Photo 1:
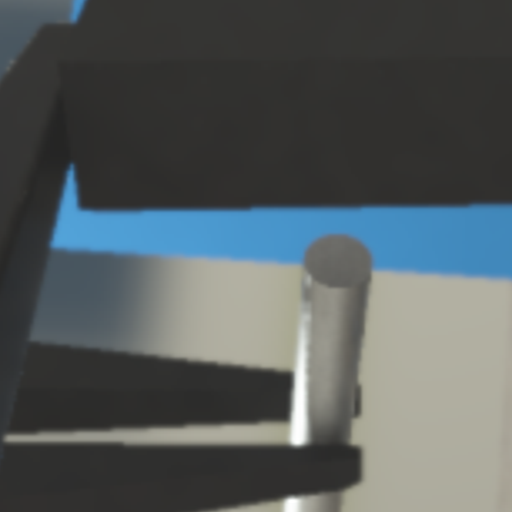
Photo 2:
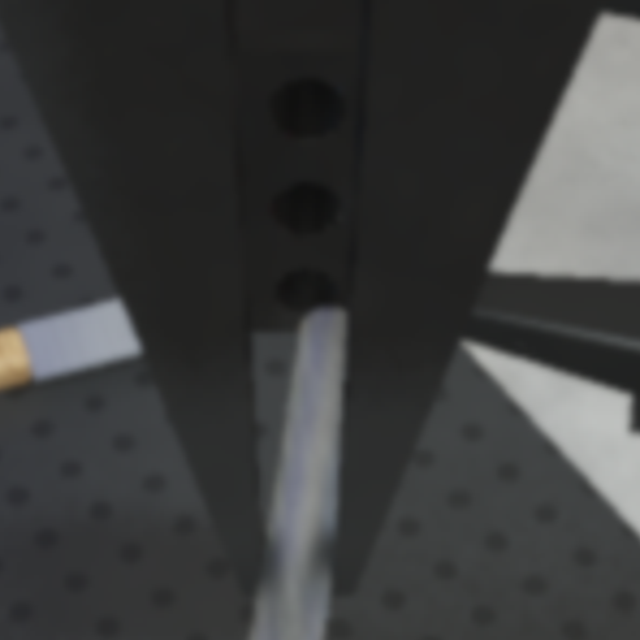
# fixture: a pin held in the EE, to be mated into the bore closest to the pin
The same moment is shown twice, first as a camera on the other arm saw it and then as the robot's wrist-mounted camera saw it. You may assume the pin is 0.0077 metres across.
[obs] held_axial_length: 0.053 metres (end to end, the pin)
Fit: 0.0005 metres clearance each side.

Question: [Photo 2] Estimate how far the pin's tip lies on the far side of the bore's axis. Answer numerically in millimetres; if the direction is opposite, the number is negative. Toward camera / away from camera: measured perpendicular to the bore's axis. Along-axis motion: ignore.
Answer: -2
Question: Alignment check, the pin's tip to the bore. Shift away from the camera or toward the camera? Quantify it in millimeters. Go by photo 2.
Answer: Away, 2 mm
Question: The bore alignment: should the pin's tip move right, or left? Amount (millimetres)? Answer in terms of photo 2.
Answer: Left, 3 mm
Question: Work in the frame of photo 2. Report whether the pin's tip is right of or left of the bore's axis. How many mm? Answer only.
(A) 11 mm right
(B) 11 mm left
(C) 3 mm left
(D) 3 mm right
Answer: D
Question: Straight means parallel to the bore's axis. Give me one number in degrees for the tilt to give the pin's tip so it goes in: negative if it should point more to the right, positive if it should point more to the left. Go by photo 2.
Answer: +7°
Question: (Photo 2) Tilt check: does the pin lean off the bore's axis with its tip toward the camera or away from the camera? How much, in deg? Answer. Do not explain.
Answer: Away, 4°
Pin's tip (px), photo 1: (338, 260)
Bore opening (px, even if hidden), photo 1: (358, 88)
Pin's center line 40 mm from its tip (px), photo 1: (317, 468)
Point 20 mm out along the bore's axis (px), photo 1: (358, 239)
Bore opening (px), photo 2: (306, 209)
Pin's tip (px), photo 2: (333, 332)
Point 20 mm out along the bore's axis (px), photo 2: (306, 342)
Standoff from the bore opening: 20 mm
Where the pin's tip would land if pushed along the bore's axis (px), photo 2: (331, 196)
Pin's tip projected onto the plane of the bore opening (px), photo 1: (337, 106)
